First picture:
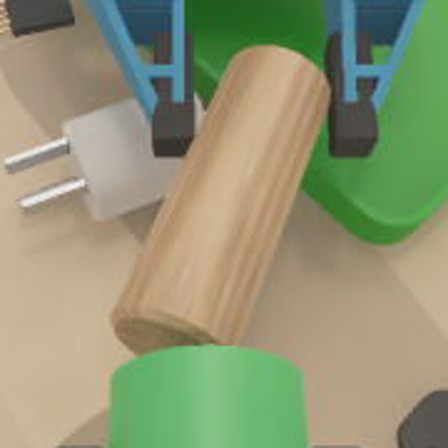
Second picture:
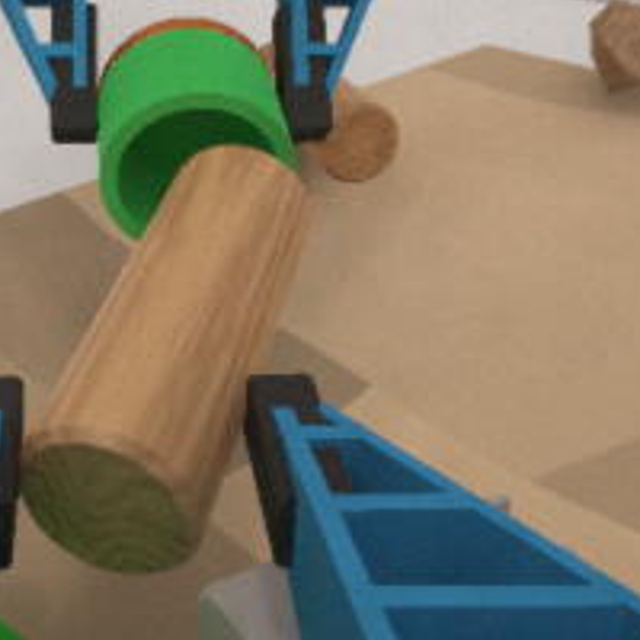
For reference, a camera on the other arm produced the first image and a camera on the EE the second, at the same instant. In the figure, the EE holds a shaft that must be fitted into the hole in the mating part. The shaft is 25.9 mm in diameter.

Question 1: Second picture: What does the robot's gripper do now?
Tilt the shaft's back end 20.5° right and 5.2° away from the camera, pivoting on its tip. Move the shaft 7 mm left and 2 mm towards the camera. Then guide it straight in.
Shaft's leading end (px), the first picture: x=167, y=348
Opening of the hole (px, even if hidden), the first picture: x=206, y=385
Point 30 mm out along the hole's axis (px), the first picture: x=203, y=251
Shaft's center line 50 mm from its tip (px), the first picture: x=247, y=158
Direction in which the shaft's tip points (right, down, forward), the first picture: [-0.36, 0.82, -0.45]
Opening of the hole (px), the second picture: x=197, y=178
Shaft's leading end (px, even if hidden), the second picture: x=243, y=203
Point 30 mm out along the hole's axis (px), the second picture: x=213, y=279
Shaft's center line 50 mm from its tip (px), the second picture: x=159, y=386
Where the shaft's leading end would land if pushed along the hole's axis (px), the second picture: x=237, y=179
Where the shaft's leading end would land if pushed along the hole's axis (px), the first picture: x=166, y=385
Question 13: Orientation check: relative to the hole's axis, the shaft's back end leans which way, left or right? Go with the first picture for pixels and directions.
Right
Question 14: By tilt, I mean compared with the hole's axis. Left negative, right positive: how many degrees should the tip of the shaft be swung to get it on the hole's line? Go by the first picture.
21.1°
